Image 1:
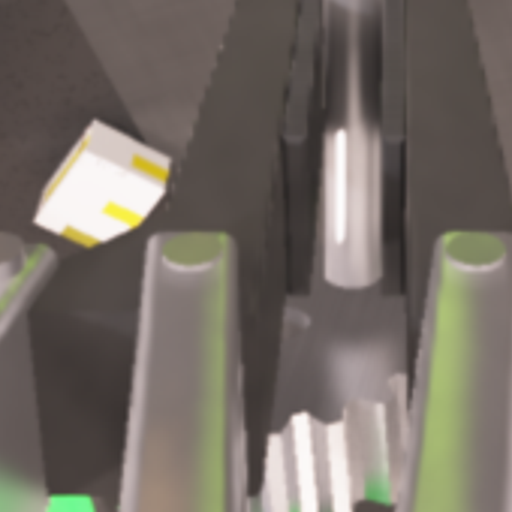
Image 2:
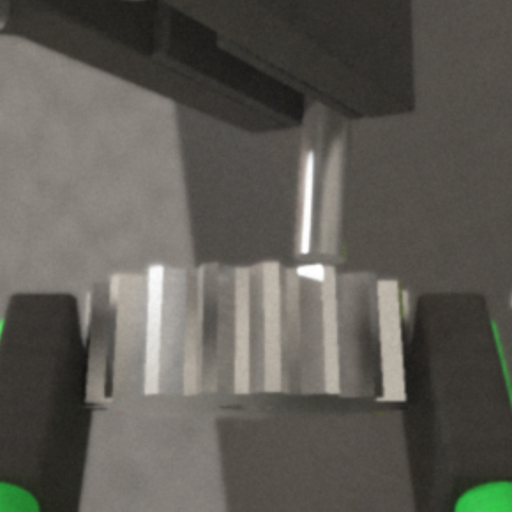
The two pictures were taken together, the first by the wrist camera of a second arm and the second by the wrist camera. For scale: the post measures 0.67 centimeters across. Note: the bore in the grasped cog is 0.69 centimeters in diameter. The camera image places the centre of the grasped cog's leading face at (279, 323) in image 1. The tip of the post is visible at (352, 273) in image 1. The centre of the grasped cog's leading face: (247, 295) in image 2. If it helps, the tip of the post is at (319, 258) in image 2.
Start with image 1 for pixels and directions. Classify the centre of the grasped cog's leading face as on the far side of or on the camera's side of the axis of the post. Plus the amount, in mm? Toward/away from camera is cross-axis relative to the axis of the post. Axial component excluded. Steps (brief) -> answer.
Image 1: leading end at (279, 323), post at (352, 273)
Image 2: leading end at (247, 295), post at (319, 258)
Let g be the gap along the axis, d the offset away from image 1's camera, and s the offset to the right in image 1
s ≈ -8.7 mm
In image 1 it looks 5.8 mm out along the axis: 0.87 g - 0.49 d - 0.01 s = 5.8
In image 2 it looks 5.2 mm out along the axis: 0.98 g + 0.19 d - 0.1 s = 5.2
Solving: g = 5.0 mm, d = -2.8 mm
So: Camera's side, 2.8 mm

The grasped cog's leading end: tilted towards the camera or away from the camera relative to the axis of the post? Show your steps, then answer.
Leading end at (279, 323)
10 mm back along its center line: (286, 394)
If it were straight, that would be at (280, 397)
The difference has a component of 2.3 px away from the camera
At about 4.84 px/mm, that's 2.3 / 4.84 = 0.5 mm
Its back end leans asin(0.5 / 10) = 3° that way, so its leading end points towards the camera
So: Towards

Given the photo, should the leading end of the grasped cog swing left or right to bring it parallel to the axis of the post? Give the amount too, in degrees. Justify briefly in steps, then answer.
Leading end at (279, 323)
10 mm back along its center line: (286, 394)
If it were straight, that would be at (280, 397)
The difference has a component of 6.4 px right
At about 8.36 px/mm, that's 6.4 / 8.36 = 0.8 mm
Its back end leans asin(0.8 / 10) = 5° that way, so its leading end points left
So: Right, 5°
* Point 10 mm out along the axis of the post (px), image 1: (352, 347)
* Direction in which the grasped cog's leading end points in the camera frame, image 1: [-0.06, -0.94, -0.34]
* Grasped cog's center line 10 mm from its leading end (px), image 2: (247, 378)
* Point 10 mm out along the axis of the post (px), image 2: (315, 340)
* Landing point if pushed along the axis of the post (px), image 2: (250, 255)
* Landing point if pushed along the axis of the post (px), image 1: (278, 285)
